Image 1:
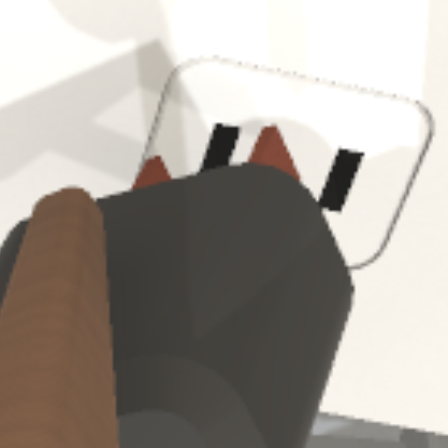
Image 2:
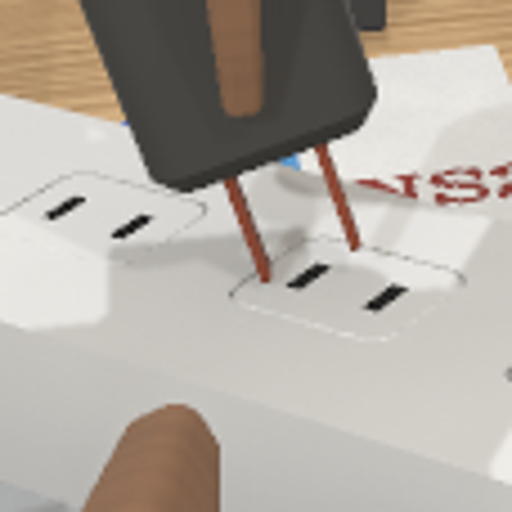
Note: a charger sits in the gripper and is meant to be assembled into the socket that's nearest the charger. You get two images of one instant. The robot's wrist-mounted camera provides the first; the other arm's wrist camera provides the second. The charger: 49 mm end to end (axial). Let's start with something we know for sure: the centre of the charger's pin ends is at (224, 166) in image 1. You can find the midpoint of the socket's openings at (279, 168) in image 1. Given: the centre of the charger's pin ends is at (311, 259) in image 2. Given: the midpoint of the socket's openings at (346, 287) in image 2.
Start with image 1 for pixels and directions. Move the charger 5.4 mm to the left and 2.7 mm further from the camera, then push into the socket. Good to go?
No. That move goes the wrong way. Tilt the charger's rear end 17° to the right and 5° further from the camera, pivoting on its leading end. Twist it 40° clockwise, as seen from its rear end. Move the charger 5.4 mm to the right and 2.7 mm further from the camera. Then guide it straight in.
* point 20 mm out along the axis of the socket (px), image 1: (298, 295)
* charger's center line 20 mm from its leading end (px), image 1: (169, 283)
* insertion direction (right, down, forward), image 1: [0.00, -0.60, 0.80]
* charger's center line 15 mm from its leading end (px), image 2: (272, 157)
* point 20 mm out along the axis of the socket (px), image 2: (336, 148)
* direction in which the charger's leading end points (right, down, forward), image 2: [0.34, 0.83, 0.44]
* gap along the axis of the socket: 2.3 mm
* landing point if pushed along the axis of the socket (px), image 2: (312, 275)
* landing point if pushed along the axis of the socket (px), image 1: (222, 153)
